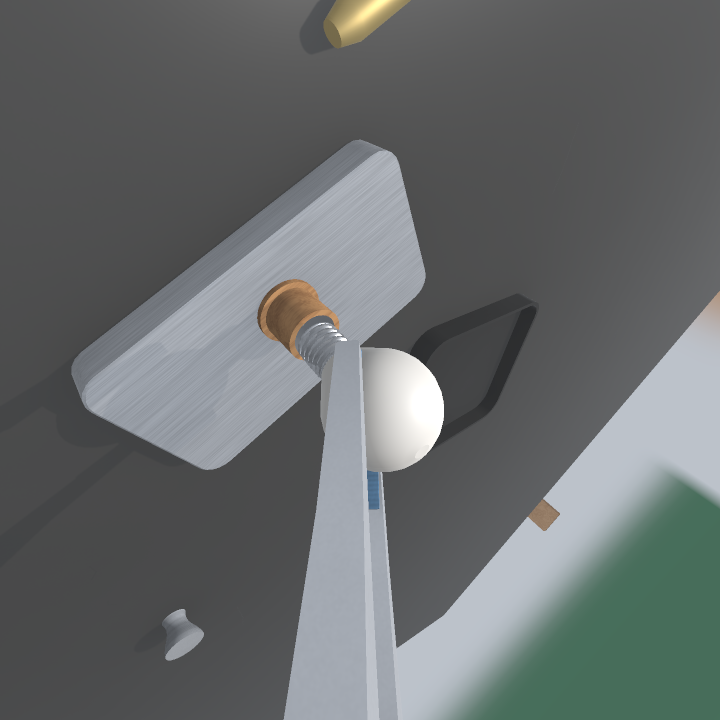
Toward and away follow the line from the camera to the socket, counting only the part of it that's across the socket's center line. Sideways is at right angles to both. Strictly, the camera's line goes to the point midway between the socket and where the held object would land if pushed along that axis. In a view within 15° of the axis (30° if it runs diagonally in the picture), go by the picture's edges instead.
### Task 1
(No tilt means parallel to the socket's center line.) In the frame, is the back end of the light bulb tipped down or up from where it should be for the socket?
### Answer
down
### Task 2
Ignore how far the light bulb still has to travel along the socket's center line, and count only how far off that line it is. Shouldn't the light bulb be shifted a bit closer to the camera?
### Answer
No
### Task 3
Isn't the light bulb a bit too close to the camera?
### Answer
Yes
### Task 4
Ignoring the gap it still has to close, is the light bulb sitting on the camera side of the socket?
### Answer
Yes
